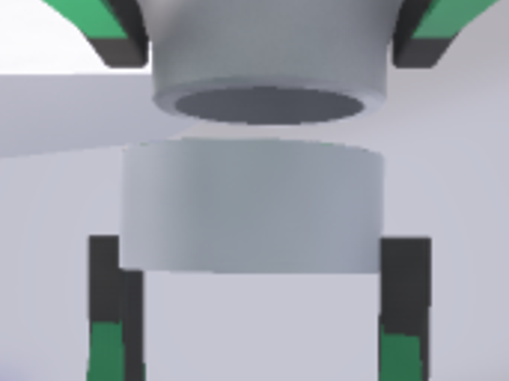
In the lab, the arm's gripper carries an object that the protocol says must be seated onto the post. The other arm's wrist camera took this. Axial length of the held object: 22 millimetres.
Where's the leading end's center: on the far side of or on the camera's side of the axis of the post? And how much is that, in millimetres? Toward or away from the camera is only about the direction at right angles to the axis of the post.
Can't tell exactly from this view: somewhere between 9 mm to the camera's side and 4 mm to the far side. A closer look or another angle would help.
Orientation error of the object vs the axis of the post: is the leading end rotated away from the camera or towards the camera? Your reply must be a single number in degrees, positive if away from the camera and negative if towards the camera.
-0.2
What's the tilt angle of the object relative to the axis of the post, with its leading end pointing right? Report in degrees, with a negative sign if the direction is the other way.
+0.6
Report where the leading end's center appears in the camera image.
(252, 157)
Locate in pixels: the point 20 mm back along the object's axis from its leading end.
(251, 260)
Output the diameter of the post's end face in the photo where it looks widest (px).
223 px
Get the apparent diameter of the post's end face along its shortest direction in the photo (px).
45 px
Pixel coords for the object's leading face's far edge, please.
(253, 171)
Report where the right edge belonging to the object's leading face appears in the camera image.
(383, 160)
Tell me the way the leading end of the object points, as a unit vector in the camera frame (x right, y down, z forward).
[0.02, -1.00, -0.06]
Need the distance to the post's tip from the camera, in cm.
14.7 cm
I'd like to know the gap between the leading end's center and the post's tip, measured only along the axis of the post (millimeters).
10 mm
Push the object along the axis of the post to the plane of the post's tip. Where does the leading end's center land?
(253, 104)
